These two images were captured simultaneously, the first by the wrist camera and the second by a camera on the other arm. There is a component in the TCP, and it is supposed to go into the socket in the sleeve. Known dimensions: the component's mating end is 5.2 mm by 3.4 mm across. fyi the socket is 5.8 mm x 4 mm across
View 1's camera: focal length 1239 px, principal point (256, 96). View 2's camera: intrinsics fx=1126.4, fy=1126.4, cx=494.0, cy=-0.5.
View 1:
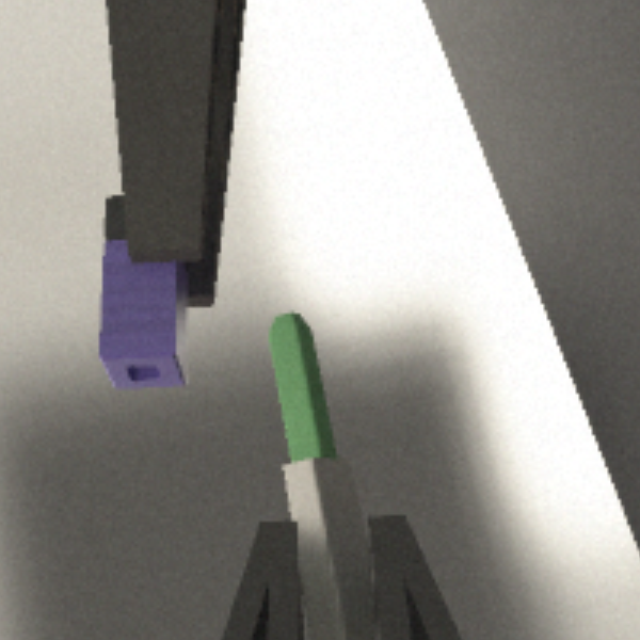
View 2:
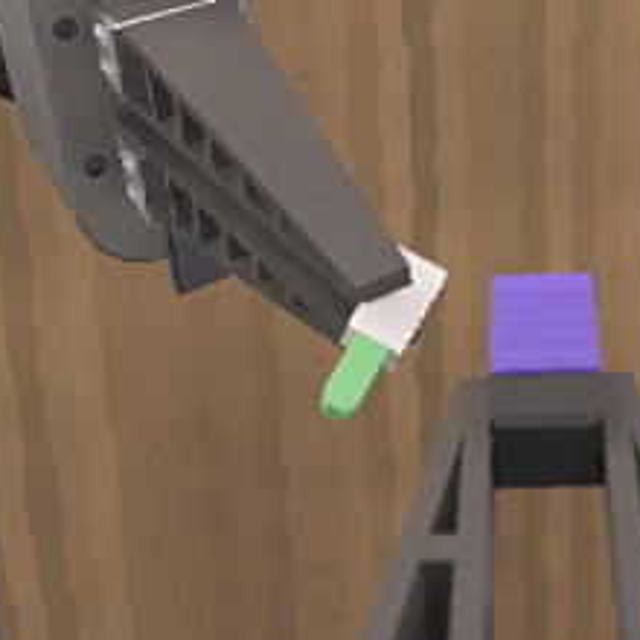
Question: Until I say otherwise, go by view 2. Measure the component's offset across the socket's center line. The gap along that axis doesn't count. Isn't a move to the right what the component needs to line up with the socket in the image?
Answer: Yes
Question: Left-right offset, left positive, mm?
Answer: 25.0 mm
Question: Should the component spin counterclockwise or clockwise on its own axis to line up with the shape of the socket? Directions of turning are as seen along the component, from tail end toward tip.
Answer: clockwise
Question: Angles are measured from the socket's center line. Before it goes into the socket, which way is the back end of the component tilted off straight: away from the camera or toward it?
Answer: The back end is tilted 6° away from the camera.
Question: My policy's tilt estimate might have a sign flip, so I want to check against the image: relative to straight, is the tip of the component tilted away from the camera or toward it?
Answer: The tip is tilted toward the camera.
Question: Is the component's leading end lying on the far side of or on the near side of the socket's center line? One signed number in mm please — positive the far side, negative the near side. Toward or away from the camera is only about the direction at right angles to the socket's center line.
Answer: 24.2
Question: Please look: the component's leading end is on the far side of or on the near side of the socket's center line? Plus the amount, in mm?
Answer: 24.2 mm to the far side
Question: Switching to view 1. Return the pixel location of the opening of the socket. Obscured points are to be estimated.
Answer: (143, 373)
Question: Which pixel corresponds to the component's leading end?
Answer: (288, 315)
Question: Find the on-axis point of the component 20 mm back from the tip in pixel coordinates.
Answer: (325, 505)
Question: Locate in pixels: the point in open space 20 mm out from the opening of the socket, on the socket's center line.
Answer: (140, 530)
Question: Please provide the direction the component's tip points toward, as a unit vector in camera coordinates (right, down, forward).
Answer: [-0.18, -0.91, 0.38]
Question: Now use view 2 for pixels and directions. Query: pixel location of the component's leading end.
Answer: (333, 413)
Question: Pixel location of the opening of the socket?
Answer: (542, 306)
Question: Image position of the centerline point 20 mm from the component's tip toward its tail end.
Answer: (378, 332)
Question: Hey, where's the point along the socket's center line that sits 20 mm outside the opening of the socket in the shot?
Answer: (539, 213)
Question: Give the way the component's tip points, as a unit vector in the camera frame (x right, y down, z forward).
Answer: [-0.21, 0.26, -0.94]
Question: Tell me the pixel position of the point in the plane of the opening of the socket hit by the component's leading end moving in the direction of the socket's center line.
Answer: (327, 442)
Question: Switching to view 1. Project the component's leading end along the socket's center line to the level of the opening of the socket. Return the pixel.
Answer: (286, 272)
